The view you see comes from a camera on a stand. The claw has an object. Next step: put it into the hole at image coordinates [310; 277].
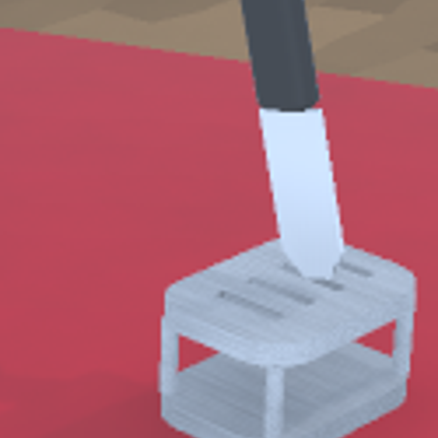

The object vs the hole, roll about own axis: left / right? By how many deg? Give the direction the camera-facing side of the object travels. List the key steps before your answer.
Across its tip, its midline runs from (305, 277) to (329, 279)
Matched to the hole, that would run from (306, 276) to (329, 279)
So it's rolled about 2° right
Final answer: right, 2 deg

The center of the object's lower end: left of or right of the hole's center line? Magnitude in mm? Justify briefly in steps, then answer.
Tip at (317, 278), hole at (310, 277)
Gap along the axis ≈ 3.5 mm
Pushed straight in, it lands at (317, 289)
Its miss has a component of 6.8 px right
Scale that way ≈ 3.56 px/mm
Offset = 6.8 / 3.56 = 1.9 mm
Final answer: right, 1.9 mm

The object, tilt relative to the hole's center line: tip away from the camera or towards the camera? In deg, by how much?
towards, 7 deg

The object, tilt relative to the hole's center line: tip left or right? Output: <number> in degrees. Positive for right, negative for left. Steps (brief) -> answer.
Tip at (317, 278)
50 mm back along its center line: (289, 107)
If it were straight, that would be at (329, 111)
The difference has a component of 39.9 px left
At about 3.68 px/mm, that's 39.9 / 3.68 = 10.8 mm
Its top leans asin(10.8 / 50) = 12° that way, so its tip points right
Final answer: 12

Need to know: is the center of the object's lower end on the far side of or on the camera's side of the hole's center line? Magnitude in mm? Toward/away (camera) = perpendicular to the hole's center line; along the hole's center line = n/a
Unclear from this view: somewhere between 12.0 mm to the camera's side and 2.0 mm to the camera's side. A closer look or another angle would help.
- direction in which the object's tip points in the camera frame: [0.20, 0.94, 0.28]
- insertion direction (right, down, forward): [0.00, 0.90, 0.43]
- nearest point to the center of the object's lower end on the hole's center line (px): (311, 266)
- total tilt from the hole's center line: 14 deg
